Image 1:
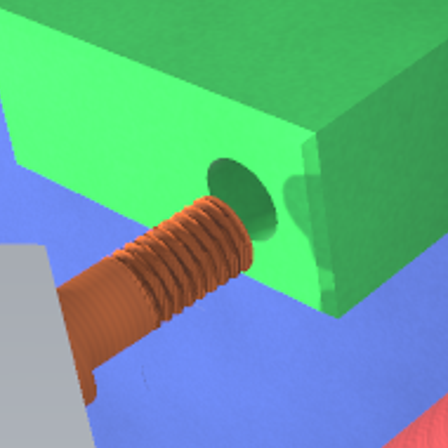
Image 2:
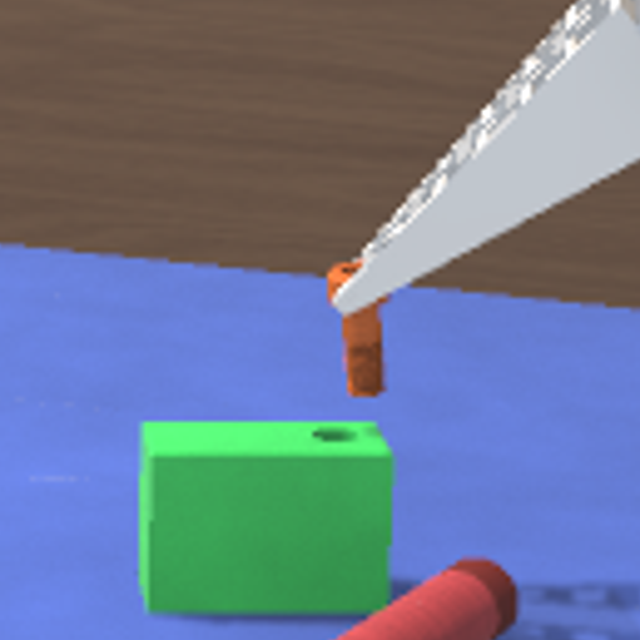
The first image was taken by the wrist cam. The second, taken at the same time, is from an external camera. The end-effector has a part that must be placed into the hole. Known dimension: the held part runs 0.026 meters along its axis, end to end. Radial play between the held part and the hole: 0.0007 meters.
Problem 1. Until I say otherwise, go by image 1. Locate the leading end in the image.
[227, 231]
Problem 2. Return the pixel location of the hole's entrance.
[241, 200]
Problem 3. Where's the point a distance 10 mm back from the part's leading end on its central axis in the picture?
[140, 286]
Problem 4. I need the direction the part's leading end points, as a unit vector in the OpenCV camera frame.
[0.80, -0.50, 0.33]
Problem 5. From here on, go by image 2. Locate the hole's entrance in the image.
[336, 435]
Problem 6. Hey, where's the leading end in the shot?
[366, 391]
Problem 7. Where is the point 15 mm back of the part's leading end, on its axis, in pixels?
[361, 321]
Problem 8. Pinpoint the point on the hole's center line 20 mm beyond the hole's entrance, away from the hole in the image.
[339, 340]
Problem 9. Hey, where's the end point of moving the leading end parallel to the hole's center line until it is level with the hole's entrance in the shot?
[365, 429]
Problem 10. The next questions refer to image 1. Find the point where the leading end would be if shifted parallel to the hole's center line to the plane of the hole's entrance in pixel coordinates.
[287, 187]
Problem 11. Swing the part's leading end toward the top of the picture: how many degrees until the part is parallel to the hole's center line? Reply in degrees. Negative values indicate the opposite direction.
3
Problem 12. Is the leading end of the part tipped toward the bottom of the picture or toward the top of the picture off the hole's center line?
down
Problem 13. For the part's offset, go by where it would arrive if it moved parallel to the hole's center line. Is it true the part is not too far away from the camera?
Yes
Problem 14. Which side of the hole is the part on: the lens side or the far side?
the lens side
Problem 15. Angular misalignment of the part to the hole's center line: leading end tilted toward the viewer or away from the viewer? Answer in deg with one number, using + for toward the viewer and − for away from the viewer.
7
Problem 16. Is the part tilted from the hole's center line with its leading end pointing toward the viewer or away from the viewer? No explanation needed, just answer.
toward
